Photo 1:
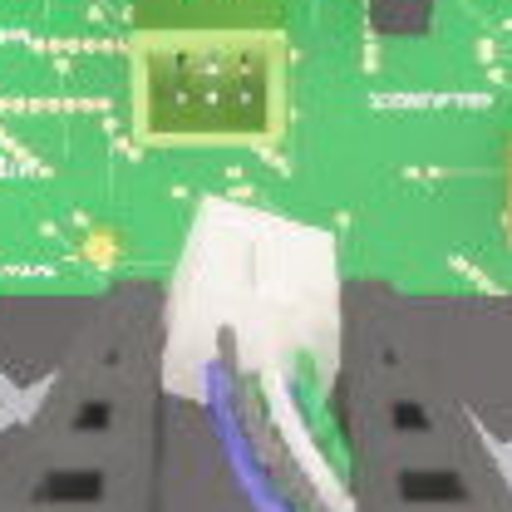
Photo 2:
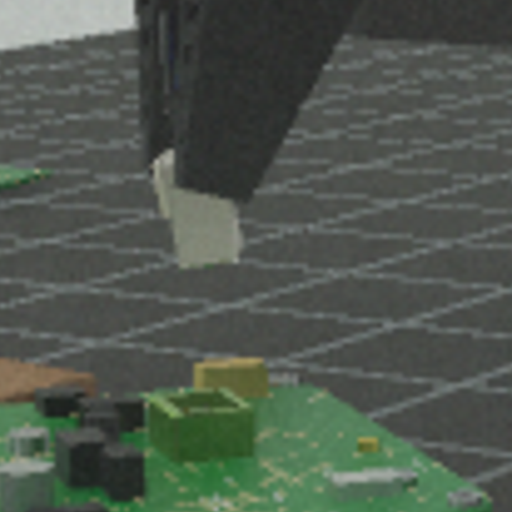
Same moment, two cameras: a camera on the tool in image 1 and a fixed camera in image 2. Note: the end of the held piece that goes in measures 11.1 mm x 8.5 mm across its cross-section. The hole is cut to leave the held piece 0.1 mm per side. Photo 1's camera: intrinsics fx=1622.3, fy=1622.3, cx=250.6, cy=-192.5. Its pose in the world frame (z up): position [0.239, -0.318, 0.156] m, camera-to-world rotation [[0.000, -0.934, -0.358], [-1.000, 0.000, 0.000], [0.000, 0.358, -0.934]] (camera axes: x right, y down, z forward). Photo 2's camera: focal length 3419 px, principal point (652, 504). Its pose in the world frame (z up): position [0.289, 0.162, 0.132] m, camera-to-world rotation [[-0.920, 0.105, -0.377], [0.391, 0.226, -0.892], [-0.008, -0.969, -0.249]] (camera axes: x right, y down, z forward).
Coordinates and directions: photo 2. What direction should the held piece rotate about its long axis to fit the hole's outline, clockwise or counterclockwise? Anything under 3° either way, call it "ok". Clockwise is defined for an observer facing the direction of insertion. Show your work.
Across its leading end, its midline runs from (183, 262) to (240, 252)
Matched to the hole, that would run from (184, 263) to (239, 250)
So it's rolled about 19° clockwise
Answer: Counterclockwise
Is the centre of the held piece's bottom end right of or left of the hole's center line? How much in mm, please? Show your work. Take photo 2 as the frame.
Leading end at (211, 257), hole at (200, 401)
Gap along the axis ≈ 20.4 mm
Pushed straight in, it lands at (217, 393)
Its miss has a component of 16.7 px right
Scale that way ≈ 6.86 px/mm
Offset = 16.7 / 6.86 = 2.4 mm
Answer: Right, 2.4 mm
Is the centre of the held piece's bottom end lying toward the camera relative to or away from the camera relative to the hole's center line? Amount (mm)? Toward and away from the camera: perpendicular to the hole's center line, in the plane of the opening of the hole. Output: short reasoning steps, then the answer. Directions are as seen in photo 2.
Photo 2: leading end at (211, 257), hole at (200, 401)
Photo 1: leading end at (251, 257), hole at (207, 91)
Let g be the gap along the axis, d the offset away from photo 2's camera, and s the offset to the right in photo 2
s ≈ 2.4 mm
In photo 2 it looks 21.0 mm out along the axis: 0.98 g + 0.22 d = 21.0
In photo 1 it looks 4.3 mm across the axis (right is positive): 0.98 d - 0.22 s = 4.3
Solving: g = 20.3 mm, d = 4.9 mm
Answer: Away, 4.9 mm
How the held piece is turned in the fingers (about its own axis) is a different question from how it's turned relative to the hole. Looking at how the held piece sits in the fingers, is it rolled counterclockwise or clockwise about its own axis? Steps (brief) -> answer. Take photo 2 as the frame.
Across its leading end, its midline runs from (183, 262) to (240, 252)
Square in the fingers, that would run from (184, 263) to (239, 250)
So it's rolled about 19° clockwise
Answer: Clockwise
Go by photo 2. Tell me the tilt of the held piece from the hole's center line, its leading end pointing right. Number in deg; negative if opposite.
9
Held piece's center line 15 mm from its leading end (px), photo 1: (252, 355)
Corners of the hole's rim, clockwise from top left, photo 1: (146, 50), (267, 50), (267, 131), (148, 131)
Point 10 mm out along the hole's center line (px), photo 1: (204, 150)
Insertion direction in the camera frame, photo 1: [0.00, -0.36, 0.93]
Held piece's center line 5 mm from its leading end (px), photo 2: (205, 224)
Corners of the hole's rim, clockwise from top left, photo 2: (161, 396), (219, 390), (241, 406), (182, 411)
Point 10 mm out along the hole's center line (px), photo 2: (198, 334)
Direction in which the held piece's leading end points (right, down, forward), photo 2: [0.15, 0.94, 0.30]
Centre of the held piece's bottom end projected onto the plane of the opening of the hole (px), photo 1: (251, 125)
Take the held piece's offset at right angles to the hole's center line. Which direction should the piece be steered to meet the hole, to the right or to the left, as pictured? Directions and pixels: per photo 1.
It should be steered to the left.
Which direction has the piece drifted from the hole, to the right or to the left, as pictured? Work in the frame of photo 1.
It has drifted to the right.
